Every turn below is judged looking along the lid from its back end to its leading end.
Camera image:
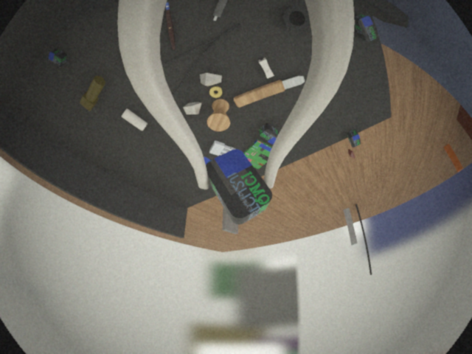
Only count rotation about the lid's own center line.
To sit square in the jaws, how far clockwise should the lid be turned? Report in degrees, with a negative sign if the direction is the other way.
+31
